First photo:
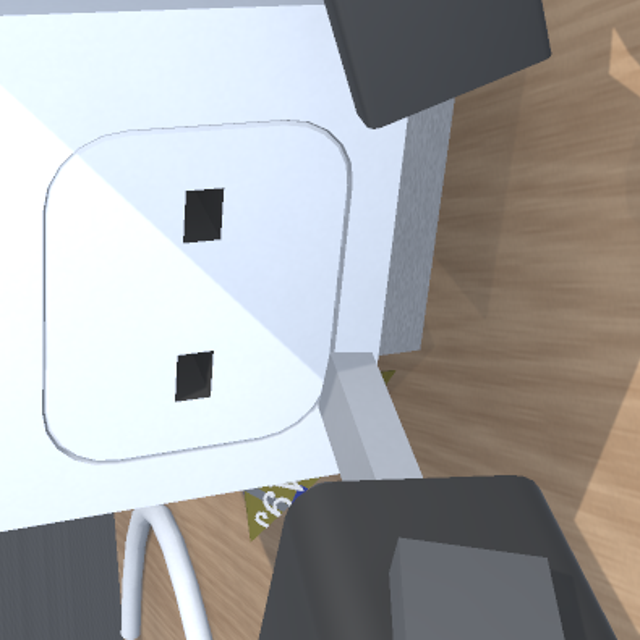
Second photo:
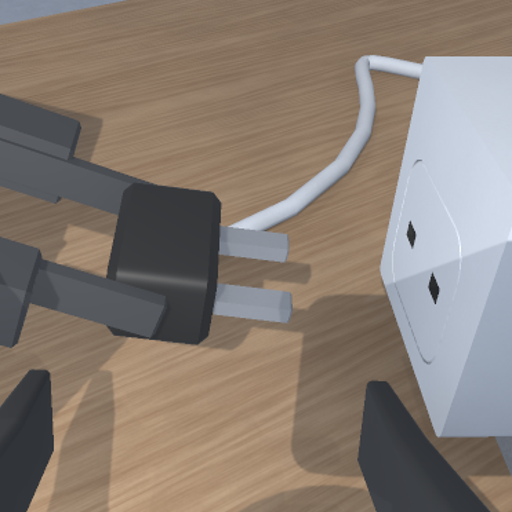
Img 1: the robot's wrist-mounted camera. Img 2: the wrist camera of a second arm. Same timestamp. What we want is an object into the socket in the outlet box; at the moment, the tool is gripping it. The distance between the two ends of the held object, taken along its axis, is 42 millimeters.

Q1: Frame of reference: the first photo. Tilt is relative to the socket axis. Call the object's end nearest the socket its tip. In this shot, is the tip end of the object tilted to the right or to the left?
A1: It's tilted to the right.
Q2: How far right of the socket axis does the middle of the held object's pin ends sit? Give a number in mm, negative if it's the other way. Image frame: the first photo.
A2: 4.0
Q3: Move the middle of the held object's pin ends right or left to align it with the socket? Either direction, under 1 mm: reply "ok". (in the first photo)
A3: Left
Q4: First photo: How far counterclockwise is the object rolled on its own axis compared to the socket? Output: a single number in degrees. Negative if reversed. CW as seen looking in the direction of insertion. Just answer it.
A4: -4
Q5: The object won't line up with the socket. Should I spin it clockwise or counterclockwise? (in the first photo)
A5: Spin it 4° counterclockwise.
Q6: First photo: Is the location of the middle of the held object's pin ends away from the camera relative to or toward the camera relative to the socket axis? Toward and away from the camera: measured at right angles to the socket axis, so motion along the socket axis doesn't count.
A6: Away
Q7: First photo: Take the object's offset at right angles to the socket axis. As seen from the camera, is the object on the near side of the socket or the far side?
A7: far
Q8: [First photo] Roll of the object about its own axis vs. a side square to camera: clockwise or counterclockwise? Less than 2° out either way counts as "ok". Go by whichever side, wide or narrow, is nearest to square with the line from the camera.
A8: Clockwise
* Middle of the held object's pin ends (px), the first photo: x=322, y=466
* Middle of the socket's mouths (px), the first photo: x=198, y=298
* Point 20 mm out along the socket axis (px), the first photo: x=247, y=403
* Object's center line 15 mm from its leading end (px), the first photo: x=362, y=595
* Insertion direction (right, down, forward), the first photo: [-0.32, -0.37, 0.87]
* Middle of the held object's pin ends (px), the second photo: x=289, y=276
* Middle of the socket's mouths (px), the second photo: x=422, y=260
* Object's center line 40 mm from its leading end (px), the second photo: x=122, y=256
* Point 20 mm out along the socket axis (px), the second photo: x=338, y=260
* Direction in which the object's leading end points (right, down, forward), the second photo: [0.99, 0.11, 0.05]
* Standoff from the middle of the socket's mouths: 31.2 mm
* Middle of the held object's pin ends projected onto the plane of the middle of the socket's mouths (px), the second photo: x=418, y=275
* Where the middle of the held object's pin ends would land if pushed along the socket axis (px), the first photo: x=233, y=291
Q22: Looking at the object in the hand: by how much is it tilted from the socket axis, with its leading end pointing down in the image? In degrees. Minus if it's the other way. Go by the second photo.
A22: 7
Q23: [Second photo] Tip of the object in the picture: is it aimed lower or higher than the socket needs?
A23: lower
